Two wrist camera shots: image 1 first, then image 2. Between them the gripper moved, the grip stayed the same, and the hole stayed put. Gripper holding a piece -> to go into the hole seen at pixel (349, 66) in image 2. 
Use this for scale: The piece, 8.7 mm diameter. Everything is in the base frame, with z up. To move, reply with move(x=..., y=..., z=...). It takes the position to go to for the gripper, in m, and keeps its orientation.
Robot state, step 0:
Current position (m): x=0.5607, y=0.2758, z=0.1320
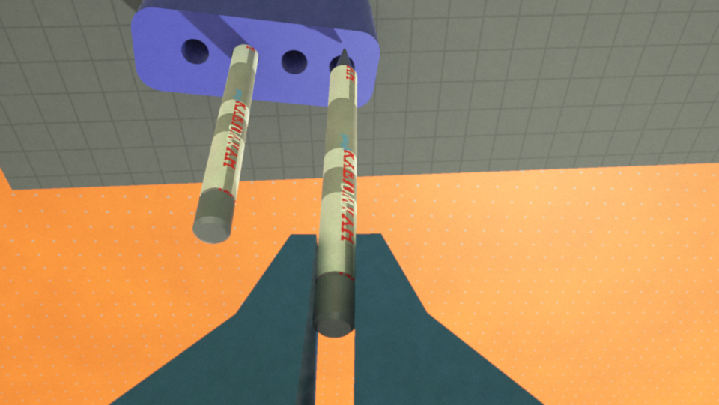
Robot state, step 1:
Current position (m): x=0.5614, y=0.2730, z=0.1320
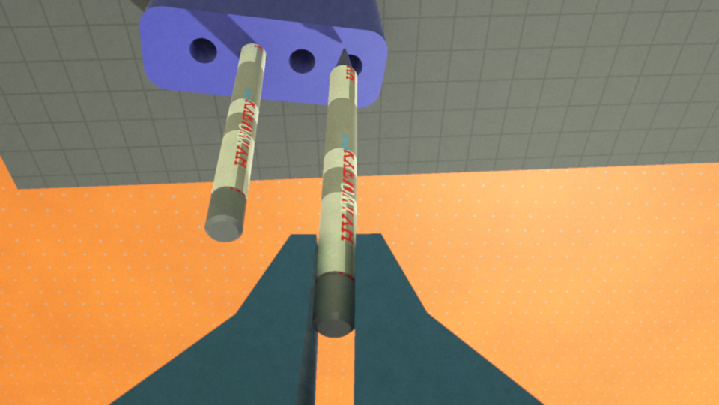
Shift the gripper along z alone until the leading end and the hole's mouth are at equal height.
move(x=0.5614, y=0.2730, z=0.1292)

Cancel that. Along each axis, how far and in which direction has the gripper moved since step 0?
x=0.0007, y=-0.0028, z=0.0000

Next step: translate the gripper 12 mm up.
move(x=0.5614, y=0.2730, z=0.1440)
